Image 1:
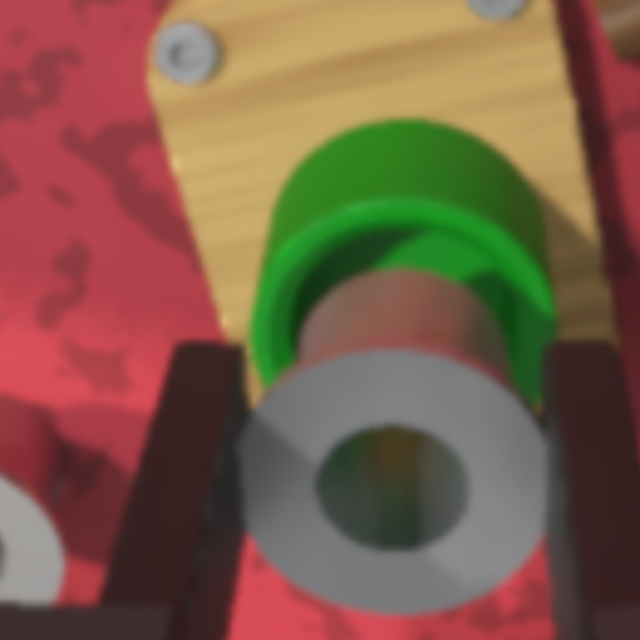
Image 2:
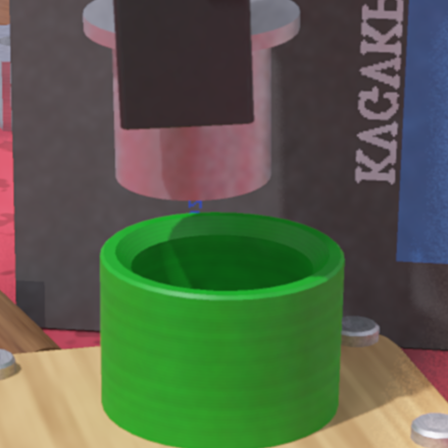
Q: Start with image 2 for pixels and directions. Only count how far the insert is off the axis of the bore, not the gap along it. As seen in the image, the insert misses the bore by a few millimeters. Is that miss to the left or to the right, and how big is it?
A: To the left, 4 mm
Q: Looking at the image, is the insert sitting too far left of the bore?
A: Yes
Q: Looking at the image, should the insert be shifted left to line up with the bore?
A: No
